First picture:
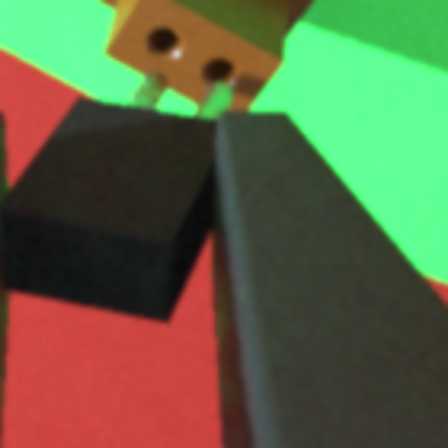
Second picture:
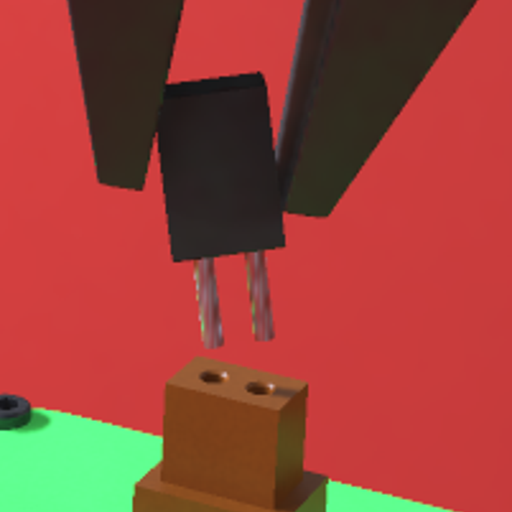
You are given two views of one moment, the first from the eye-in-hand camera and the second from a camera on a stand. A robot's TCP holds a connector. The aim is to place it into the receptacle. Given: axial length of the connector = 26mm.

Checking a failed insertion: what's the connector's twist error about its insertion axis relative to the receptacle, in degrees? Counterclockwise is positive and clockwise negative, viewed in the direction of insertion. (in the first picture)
28°
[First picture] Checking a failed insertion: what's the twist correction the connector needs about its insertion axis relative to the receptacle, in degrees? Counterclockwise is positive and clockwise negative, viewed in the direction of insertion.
-28°
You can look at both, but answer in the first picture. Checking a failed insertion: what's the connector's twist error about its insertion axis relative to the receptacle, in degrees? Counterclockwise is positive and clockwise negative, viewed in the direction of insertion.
28°
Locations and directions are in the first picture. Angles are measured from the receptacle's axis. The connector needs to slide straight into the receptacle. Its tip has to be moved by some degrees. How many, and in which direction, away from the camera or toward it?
6 degrees, toward the camera.
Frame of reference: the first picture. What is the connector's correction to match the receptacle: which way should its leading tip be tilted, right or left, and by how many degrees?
Left, 10 degrees
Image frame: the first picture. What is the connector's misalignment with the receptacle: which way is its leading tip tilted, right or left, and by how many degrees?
Right, 10 degrees
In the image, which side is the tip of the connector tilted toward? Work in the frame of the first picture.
Right
